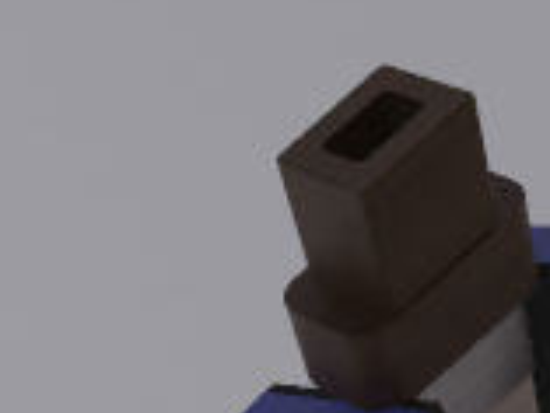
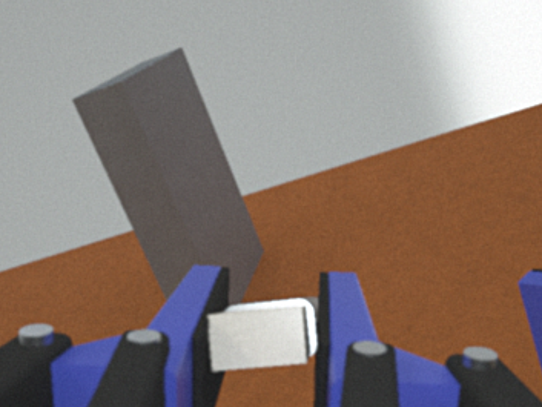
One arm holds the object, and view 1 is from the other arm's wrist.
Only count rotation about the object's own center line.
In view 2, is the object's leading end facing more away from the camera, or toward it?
Away
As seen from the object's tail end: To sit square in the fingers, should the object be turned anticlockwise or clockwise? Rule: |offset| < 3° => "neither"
Clockwise
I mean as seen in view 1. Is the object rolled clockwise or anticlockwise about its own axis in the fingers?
Clockwise
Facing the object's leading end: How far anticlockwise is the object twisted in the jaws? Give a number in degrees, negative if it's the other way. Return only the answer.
-8
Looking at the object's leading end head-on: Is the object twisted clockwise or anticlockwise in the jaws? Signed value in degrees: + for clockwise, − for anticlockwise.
8
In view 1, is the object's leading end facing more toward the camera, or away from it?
Toward
